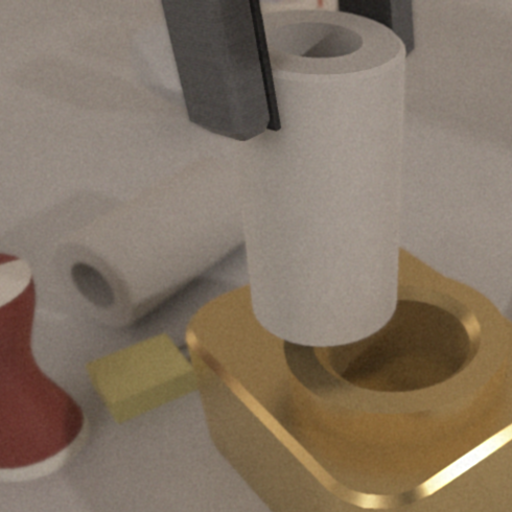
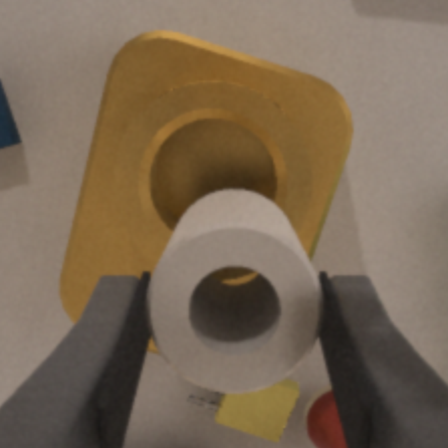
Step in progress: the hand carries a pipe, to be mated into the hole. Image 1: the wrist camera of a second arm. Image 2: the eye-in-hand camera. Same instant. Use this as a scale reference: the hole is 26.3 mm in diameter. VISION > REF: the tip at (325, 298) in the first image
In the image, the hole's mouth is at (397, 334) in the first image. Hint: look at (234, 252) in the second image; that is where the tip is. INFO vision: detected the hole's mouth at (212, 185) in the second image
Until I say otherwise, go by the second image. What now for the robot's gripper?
Tilt the pipe's tail end 4° down in the image, pivoting on its tip. Shift the pipe 4.3 mm left and 12.5 mm up in the image. Then guide it straight in.
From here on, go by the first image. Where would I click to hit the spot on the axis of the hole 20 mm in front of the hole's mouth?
(394, 241)
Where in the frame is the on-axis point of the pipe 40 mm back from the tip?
(318, 88)
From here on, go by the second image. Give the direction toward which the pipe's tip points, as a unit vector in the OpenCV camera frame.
[0.00, -0.26, 0.97]
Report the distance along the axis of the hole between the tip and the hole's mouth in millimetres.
5.7 mm
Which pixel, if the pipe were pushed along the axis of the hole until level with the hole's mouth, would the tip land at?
(234, 245)
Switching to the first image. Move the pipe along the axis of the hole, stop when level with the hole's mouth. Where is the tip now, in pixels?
(328, 323)
